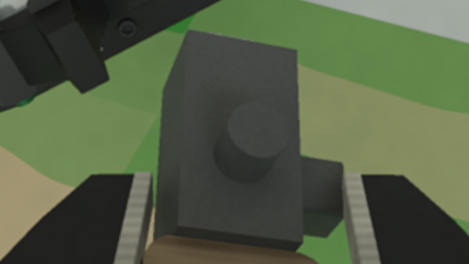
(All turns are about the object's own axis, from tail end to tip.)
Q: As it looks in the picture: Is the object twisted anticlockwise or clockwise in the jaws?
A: clockwise
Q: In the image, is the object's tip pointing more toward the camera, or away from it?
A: away
